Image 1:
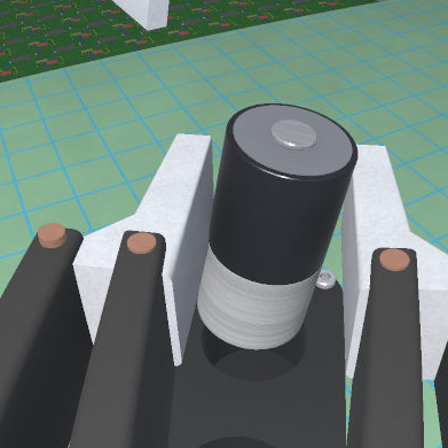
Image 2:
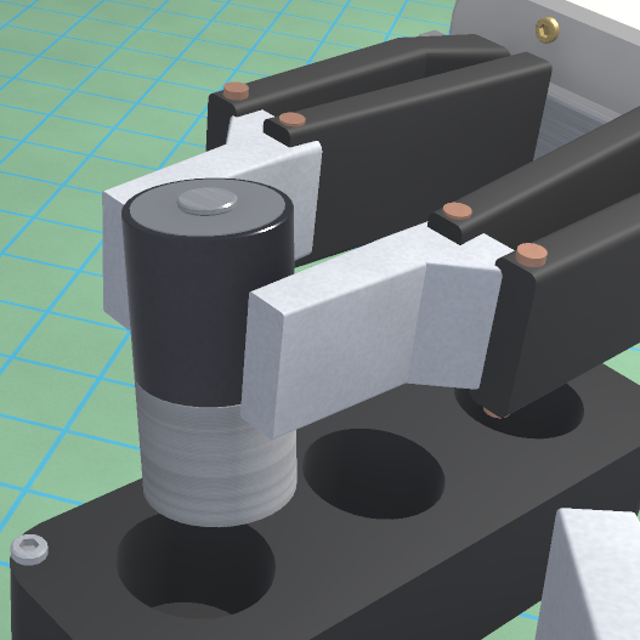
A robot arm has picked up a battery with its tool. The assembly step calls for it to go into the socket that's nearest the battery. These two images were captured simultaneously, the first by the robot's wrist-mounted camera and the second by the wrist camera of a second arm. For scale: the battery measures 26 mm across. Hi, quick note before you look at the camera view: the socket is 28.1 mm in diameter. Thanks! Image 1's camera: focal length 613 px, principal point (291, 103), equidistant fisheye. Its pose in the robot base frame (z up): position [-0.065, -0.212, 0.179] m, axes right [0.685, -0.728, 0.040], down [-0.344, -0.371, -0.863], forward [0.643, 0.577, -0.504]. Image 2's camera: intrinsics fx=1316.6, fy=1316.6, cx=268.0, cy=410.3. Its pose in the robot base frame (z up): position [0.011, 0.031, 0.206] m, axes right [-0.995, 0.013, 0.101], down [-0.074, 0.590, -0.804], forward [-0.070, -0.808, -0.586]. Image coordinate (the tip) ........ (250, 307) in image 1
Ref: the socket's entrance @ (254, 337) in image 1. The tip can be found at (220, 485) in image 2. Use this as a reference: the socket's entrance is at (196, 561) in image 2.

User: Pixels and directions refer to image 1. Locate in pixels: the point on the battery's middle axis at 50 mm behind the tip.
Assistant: (293, 137)

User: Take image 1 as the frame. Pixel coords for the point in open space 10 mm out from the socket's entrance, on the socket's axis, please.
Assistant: (254, 313)

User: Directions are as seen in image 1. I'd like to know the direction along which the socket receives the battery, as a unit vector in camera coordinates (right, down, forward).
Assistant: [-0.04, 0.86, 0.50]

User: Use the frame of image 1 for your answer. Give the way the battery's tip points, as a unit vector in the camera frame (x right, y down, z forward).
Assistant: [-0.20, 0.85, 0.49]

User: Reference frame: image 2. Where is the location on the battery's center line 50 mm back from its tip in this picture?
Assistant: (207, 205)

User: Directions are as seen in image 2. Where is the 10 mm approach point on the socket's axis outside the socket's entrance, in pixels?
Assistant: (200, 518)

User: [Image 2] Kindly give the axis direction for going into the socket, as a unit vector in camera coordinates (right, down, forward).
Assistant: [-0.10, 0.80, 0.59]

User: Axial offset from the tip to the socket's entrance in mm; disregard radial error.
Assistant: 16.2 mm

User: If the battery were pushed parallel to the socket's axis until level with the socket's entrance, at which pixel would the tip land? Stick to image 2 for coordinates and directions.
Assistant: (212, 555)

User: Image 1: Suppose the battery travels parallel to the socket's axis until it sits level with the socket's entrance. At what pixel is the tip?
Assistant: (251, 347)

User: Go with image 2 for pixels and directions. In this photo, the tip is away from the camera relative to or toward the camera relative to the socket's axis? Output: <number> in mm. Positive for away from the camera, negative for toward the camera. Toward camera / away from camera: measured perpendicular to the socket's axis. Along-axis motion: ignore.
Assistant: 1.8

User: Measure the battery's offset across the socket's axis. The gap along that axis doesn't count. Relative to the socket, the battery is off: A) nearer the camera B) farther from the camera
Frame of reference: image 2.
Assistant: B

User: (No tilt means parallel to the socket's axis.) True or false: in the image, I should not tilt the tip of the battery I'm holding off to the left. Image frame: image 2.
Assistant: False

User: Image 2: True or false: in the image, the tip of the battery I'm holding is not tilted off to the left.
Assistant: True

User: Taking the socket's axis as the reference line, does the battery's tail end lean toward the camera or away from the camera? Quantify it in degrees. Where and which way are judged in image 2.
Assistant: Away, 6 degrees

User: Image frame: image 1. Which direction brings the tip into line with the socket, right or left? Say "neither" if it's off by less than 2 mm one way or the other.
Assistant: neither

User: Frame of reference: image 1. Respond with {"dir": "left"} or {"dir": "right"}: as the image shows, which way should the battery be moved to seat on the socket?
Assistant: {"dir": "right"}
